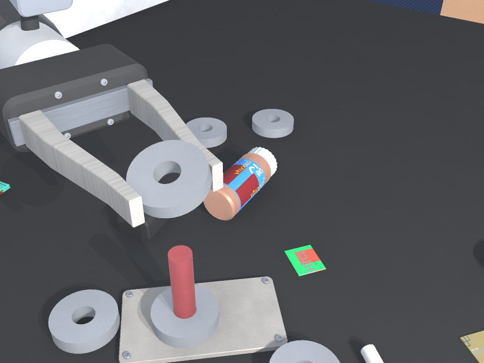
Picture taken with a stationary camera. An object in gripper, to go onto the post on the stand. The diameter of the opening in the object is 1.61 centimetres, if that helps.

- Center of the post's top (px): [180, 253]
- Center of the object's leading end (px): [171, 183]
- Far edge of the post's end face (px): [179, 245]
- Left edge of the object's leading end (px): [131, 191]
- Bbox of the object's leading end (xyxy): [132, 151, 211, 218]
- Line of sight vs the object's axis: 38 degrees
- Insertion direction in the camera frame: [-0.01, 0.81, 0.59]
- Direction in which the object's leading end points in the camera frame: [0.12, 0.58, 0.81]
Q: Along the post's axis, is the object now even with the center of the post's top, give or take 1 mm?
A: No
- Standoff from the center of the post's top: 53 mm
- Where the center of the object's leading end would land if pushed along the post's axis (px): [177, 249]
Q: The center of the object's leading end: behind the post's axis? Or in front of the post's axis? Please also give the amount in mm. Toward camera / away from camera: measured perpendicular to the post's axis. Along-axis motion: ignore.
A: Behind, 4 mm
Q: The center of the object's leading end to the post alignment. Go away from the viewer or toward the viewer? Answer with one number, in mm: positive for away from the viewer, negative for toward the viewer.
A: -4
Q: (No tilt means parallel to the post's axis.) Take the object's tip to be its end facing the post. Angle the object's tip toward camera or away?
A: toward
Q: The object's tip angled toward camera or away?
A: away
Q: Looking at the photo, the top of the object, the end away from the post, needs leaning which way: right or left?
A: right
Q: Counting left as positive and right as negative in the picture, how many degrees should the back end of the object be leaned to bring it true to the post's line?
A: -10°
